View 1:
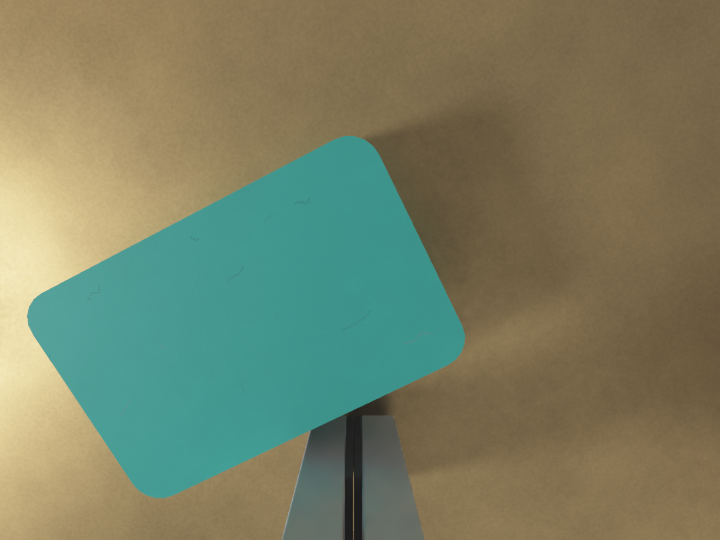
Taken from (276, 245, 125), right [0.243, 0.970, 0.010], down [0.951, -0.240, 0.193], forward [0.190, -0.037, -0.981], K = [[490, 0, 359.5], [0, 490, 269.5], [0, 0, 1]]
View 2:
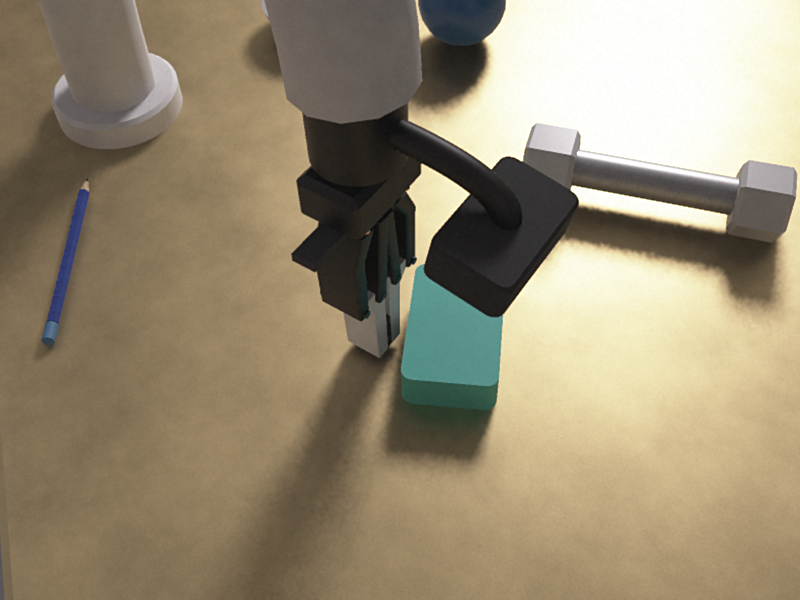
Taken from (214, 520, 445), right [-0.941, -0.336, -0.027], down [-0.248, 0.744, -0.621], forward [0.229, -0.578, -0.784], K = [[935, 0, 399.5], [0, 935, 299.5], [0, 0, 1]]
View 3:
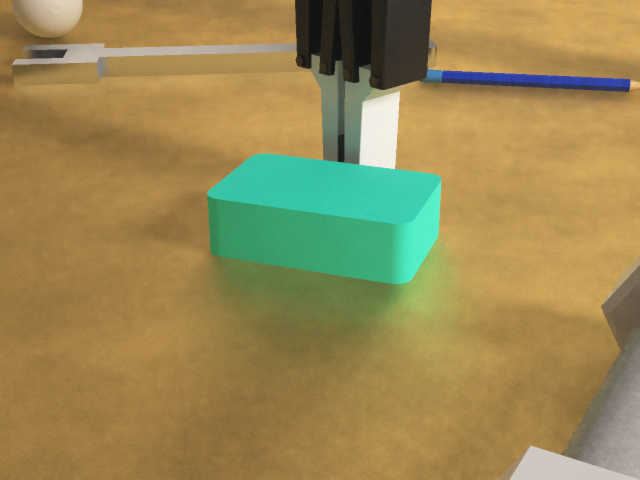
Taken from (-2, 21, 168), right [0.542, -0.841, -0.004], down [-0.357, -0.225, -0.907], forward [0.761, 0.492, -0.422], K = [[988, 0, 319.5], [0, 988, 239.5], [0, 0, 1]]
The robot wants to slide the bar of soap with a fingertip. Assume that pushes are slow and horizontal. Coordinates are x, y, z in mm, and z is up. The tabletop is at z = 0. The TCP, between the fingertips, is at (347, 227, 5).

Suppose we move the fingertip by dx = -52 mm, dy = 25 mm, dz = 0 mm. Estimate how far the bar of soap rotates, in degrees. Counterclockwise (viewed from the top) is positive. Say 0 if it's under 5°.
37
